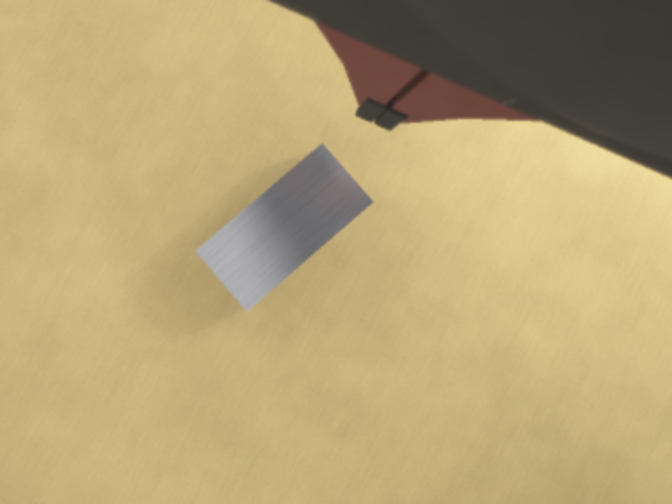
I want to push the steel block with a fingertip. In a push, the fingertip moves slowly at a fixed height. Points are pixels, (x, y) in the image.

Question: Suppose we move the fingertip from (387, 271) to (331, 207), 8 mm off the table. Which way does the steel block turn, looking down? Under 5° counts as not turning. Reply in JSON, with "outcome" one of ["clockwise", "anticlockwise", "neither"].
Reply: {"outcome": "anticlockwise"}
